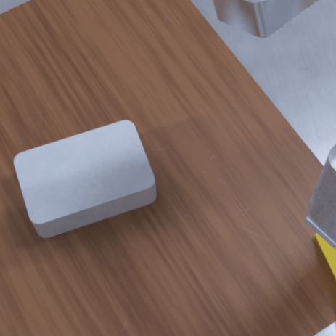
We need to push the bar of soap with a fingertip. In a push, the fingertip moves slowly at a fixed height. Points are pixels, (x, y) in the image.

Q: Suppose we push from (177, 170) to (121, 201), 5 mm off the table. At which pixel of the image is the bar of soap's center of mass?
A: (86, 178)

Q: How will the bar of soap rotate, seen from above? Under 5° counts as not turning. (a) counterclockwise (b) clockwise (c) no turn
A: b
